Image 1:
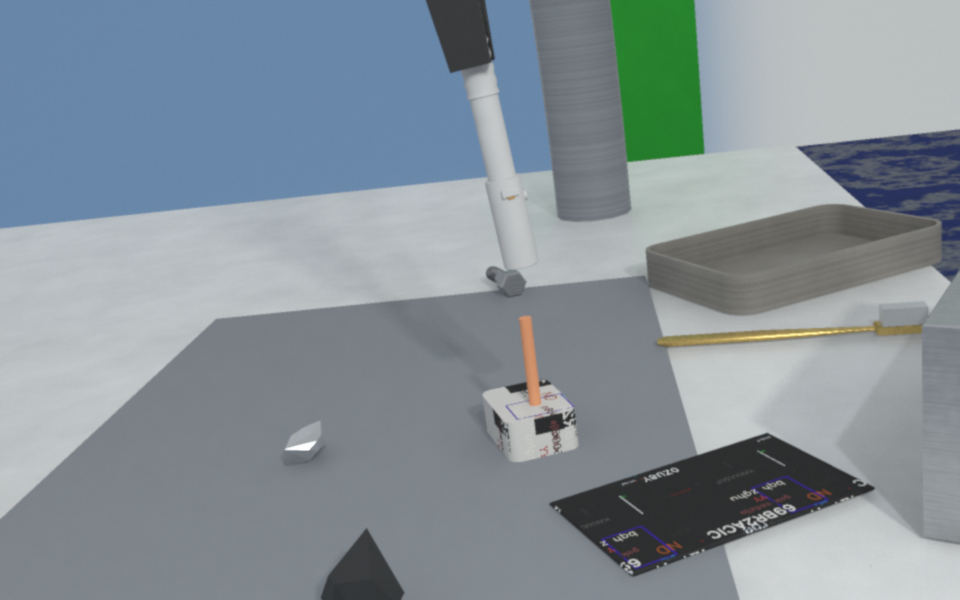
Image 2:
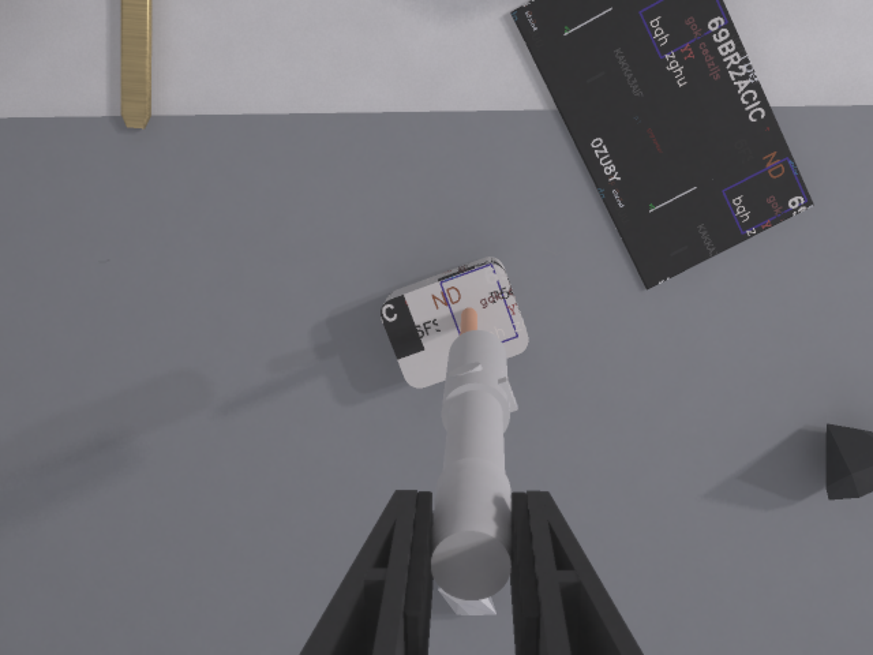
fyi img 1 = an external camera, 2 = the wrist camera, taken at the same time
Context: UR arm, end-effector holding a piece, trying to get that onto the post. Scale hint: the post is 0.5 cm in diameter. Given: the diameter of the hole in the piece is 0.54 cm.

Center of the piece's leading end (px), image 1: (521, 264)
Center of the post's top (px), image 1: (525, 317)
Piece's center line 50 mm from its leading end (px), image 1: (493, 142)
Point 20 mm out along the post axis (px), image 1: (519, 270)
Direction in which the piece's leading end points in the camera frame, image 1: [0.23, 0.94, 0.24]
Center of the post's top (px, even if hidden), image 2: (468, 342)
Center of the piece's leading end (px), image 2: (477, 357)
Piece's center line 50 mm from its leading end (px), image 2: (474, 445)
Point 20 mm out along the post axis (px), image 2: (468, 359)
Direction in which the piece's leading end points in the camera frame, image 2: [0.05, -0.31, 0.95]
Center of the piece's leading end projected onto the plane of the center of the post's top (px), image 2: (477, 336)
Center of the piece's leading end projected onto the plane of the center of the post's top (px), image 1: (528, 319)
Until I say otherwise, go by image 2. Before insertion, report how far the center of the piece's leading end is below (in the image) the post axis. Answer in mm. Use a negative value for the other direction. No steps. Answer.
-1.5
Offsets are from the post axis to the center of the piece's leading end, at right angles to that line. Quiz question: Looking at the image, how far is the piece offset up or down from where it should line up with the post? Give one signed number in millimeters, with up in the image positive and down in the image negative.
+1.5 mm
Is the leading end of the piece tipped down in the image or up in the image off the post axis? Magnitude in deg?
Up, 6 degrees
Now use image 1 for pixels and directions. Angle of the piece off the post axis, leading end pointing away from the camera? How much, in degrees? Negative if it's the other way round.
-1
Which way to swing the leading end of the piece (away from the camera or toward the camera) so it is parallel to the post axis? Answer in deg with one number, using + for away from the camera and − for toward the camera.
1
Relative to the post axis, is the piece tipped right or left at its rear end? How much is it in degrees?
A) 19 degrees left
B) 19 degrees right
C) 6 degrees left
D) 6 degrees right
C
